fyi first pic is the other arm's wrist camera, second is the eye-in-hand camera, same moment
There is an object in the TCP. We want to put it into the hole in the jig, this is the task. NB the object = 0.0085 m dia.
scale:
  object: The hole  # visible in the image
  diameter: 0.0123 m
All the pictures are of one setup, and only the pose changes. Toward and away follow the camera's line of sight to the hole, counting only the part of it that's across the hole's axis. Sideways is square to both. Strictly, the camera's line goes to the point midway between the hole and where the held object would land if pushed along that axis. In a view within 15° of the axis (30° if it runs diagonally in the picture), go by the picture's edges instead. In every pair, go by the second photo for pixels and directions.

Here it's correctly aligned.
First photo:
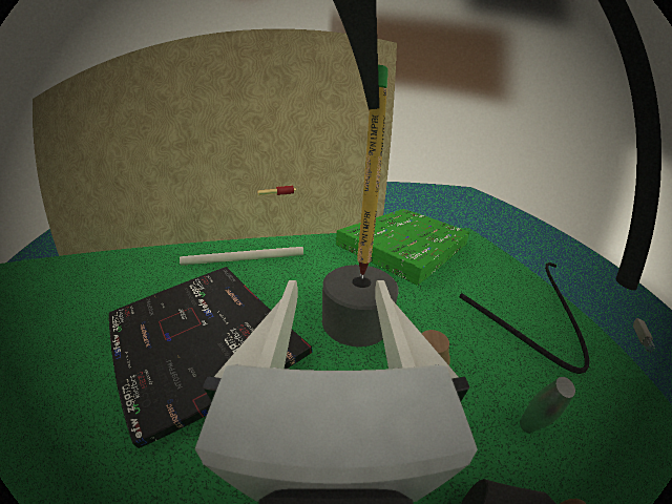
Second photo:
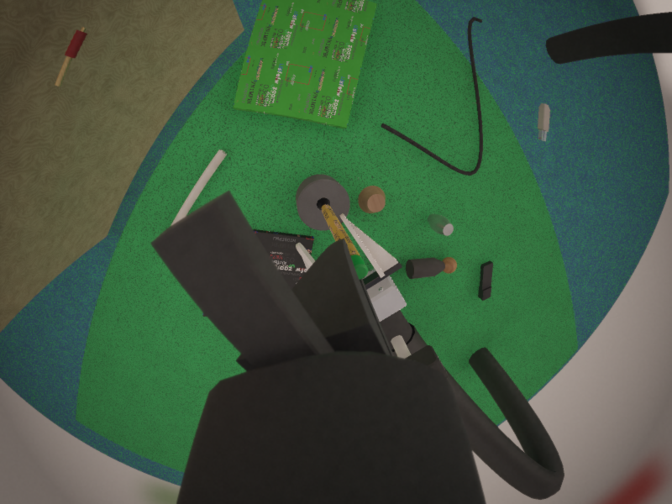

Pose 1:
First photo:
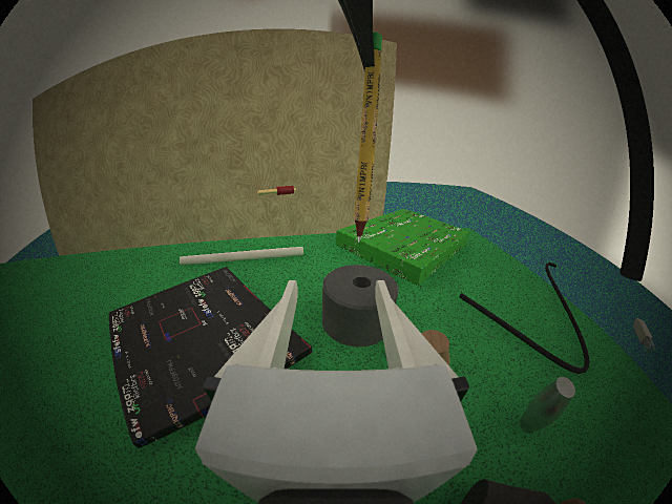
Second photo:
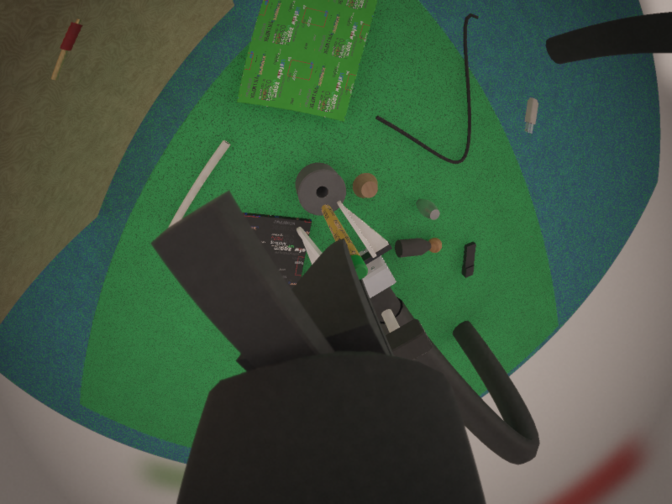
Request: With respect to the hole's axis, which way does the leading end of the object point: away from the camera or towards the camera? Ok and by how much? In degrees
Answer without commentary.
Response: Away, 7 degrees
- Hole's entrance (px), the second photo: [322, 192]
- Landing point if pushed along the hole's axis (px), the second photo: [318, 194]
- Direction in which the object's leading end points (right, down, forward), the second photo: [-0.17, -0.40, 0.90]

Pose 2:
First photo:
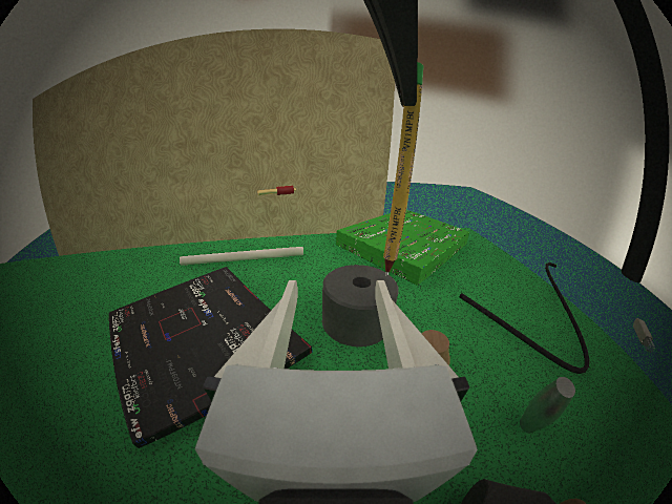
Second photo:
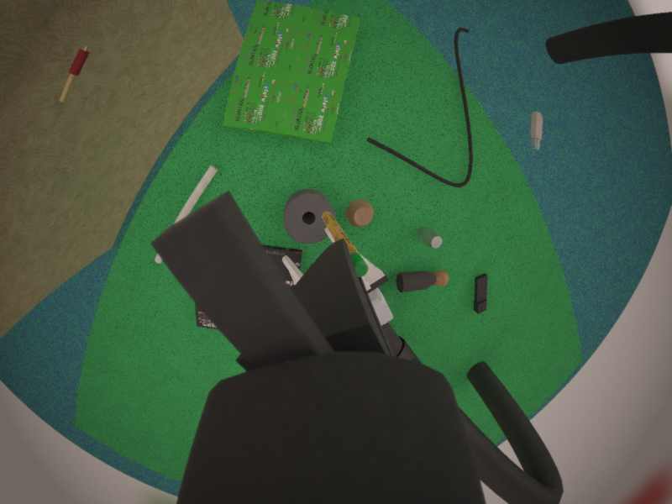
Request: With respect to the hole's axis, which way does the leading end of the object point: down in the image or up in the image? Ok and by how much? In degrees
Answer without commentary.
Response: 0 degrees
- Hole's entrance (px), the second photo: [308, 218]
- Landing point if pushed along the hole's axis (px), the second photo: [323, 210]
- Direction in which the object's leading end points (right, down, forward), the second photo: [-0.17, -0.34, 0.92]

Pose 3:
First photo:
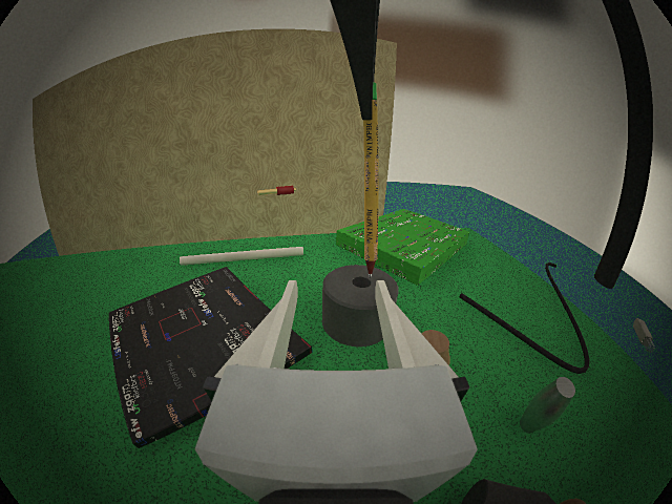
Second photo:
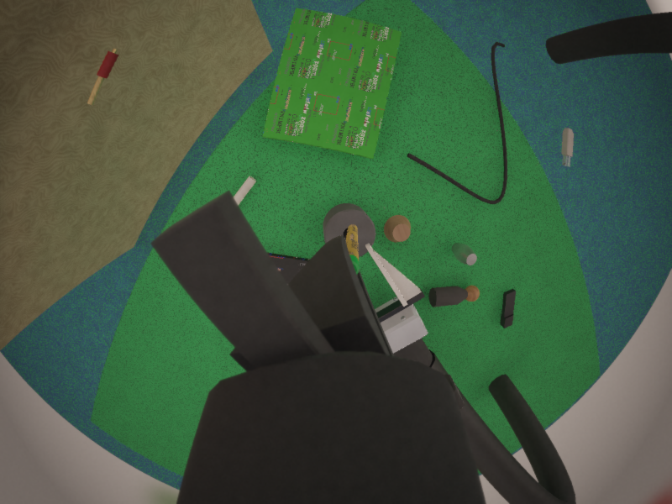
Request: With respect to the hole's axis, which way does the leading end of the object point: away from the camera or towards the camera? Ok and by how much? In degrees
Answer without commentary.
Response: Away, 9 degrees
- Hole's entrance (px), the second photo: [349, 233]
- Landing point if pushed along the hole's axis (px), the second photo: [352, 226]
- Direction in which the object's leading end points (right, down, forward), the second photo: [0.08, -0.24, 0.97]

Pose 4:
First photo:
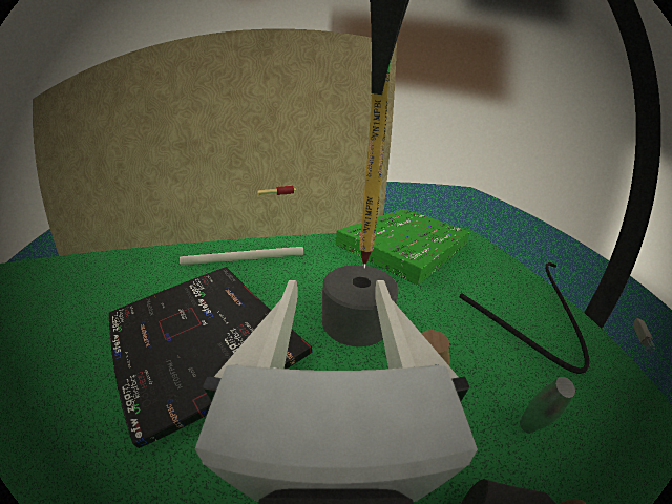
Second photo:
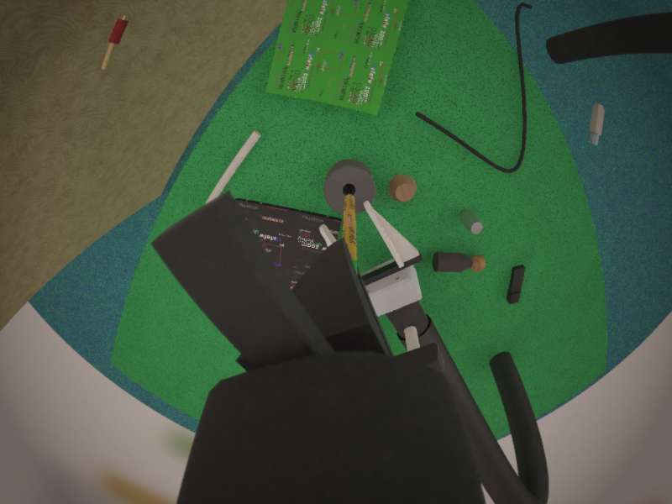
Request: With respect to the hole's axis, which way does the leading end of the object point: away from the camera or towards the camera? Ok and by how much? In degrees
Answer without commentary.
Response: 0 degrees
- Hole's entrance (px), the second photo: [349, 190]
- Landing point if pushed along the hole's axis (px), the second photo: [349, 190]
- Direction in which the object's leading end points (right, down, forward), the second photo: [0.06, -0.50, 0.86]

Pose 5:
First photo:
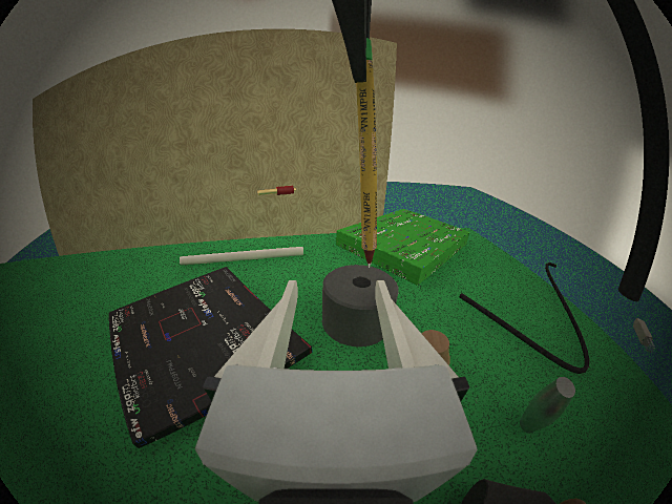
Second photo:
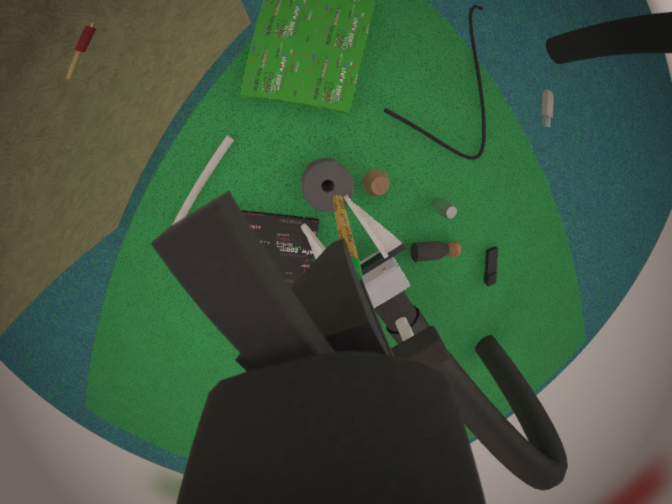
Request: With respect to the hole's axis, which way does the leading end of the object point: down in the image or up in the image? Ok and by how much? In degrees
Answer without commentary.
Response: Up, 4 degrees
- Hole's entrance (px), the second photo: [327, 186]
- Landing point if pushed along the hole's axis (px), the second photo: [334, 190]
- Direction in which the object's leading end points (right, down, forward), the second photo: [-0.06, -0.49, 0.87]
